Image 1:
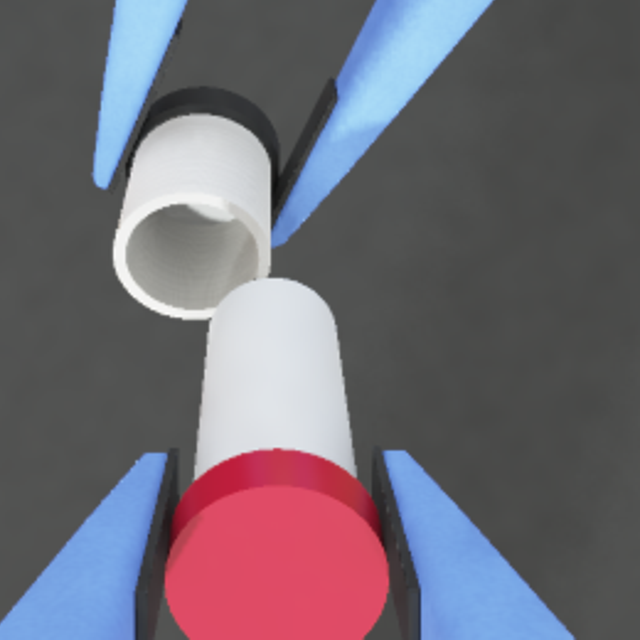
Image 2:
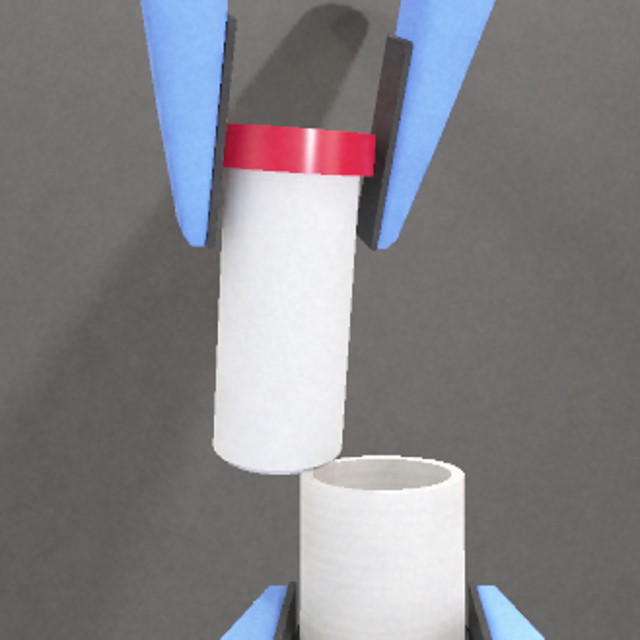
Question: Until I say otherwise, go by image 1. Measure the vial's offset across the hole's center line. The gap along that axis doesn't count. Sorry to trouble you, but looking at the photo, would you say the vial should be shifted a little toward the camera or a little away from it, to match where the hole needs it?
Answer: toward
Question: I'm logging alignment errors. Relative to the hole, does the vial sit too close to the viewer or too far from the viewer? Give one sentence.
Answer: It sits too far from the viewer.
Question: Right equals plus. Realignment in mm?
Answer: -13.2 mm
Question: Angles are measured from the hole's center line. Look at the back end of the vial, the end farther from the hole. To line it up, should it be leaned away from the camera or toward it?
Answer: Away
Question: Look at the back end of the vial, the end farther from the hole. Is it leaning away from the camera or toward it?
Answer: Toward it
